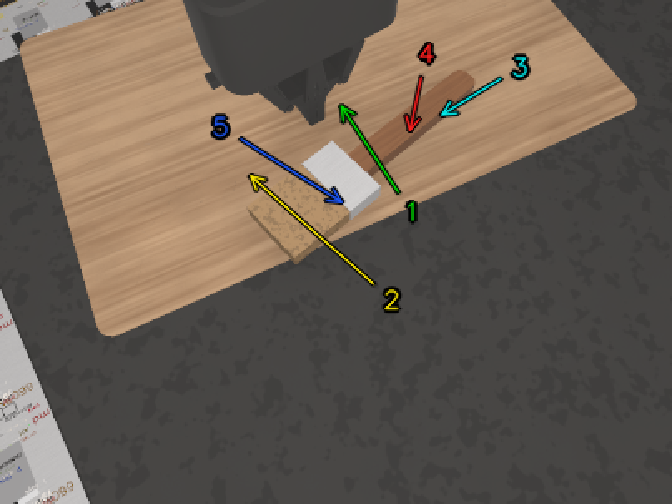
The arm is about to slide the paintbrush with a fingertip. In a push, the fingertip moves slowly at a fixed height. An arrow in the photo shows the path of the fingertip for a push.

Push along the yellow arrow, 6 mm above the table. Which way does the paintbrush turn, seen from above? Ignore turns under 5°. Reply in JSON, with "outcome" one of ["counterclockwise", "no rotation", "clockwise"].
{"outcome": "clockwise"}
